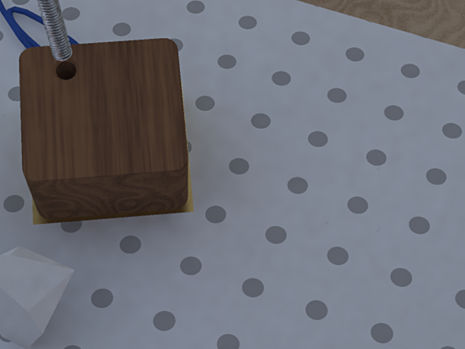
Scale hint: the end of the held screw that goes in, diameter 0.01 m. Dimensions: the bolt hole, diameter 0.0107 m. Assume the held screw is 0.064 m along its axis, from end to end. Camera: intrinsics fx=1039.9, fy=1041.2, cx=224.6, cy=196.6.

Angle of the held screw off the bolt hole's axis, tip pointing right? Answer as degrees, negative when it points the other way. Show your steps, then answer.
Tip at [62, 54]
30 mm back along its center line: [51, 13]
If it were straight, that would be at [55, 22]
The difference has a component of 2.1 px left
At about 2.11 px/mm, that's 2.1 / 2.11 = 1.0 mm
Its tail end leans asin(1.0 / 30) = 2° that way, so its tip points right
Answer: 2
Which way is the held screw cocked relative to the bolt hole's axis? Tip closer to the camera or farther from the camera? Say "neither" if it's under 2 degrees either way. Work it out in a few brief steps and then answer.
If it were straight, the held screw would be seen about 30° from end-on
It's seen about 42° from end-on
Its tail end leans 42 - 30 = 12° farther from the camera, so its tip points closer to the camera
Answer: Closer
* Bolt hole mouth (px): [65, 69]
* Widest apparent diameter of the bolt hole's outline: 21 px
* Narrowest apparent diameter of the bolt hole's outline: 18 px
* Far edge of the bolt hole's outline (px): [63, 60]
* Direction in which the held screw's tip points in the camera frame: [0.05, 0.54, 0.84]
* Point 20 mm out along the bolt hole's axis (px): [61, 50]
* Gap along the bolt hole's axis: 16.2 mm
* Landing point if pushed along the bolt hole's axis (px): [66, 69]
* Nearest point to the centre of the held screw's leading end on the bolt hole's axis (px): [62, 53]
